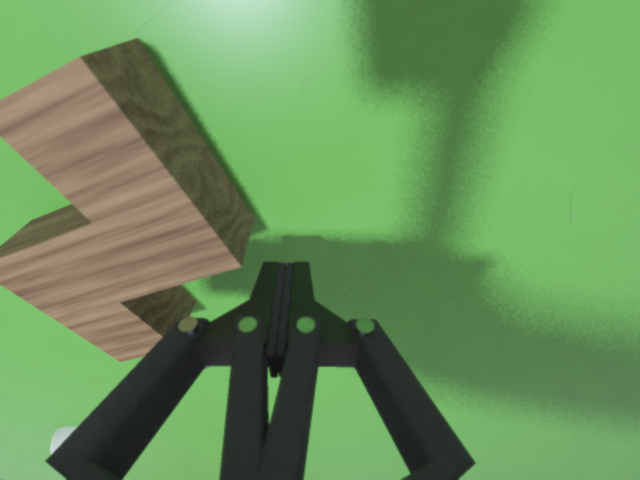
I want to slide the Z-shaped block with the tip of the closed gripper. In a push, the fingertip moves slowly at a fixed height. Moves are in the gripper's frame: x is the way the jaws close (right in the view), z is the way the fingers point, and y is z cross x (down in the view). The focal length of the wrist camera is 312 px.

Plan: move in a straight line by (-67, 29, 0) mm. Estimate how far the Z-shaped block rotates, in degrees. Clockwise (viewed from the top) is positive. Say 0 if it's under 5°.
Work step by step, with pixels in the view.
The push goes from (287, 274) to (122, 324).
In the view, it goes mostly left.
The center of mass is at (126, 241). Projected to the push's height, it's at (117, 253).
The push's line passes below the center of mass.
Pushing left, below the center of mass, turns it clockwise.
Answer: 27

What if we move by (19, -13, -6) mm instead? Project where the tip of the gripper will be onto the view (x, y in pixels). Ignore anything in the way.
(346, 259)
